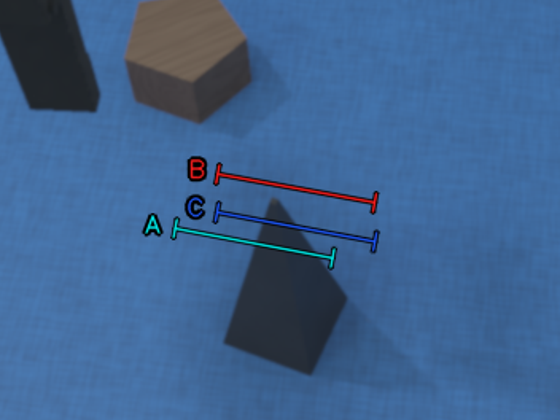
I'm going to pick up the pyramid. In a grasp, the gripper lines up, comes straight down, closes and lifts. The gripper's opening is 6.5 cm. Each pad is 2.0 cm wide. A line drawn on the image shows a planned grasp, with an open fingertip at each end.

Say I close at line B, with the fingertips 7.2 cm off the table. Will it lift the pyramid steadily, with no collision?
No
